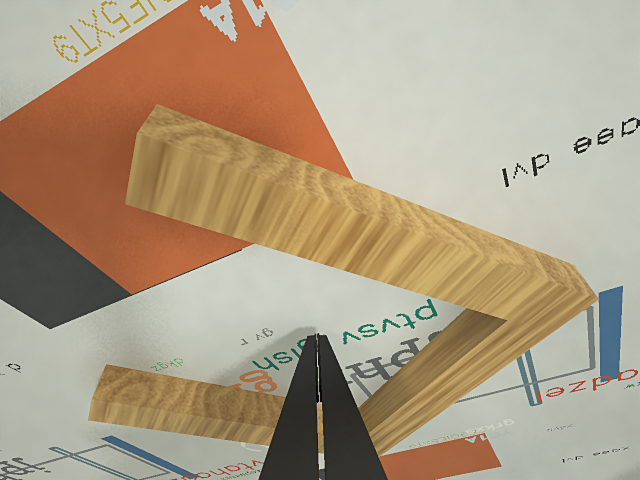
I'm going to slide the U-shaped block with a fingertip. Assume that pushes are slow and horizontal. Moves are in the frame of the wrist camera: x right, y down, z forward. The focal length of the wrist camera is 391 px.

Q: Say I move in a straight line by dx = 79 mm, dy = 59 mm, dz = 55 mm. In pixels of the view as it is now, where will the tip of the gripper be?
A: [477, 431]

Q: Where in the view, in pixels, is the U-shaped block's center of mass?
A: [344, 358]

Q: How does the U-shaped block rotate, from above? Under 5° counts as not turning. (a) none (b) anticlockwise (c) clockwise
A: a
